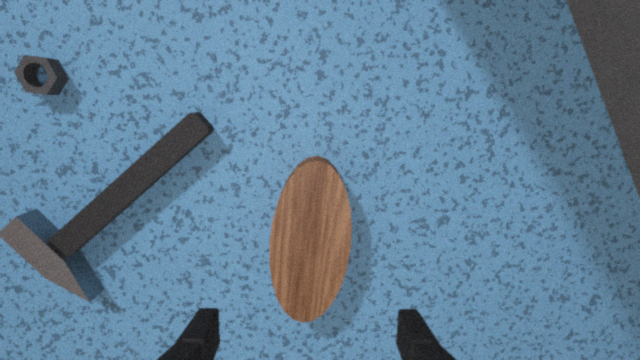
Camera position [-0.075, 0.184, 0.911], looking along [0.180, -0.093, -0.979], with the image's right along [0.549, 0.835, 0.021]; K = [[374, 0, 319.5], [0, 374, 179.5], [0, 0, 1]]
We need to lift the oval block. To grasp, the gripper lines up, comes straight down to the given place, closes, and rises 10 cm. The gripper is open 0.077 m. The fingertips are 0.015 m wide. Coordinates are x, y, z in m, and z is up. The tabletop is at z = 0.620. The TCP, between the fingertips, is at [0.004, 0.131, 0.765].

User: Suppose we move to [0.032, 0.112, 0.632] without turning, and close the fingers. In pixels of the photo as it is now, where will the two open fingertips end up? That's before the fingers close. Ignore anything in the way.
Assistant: [262, 266] and [358, 267]

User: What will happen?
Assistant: It's held firmly, and lifts cleanly.
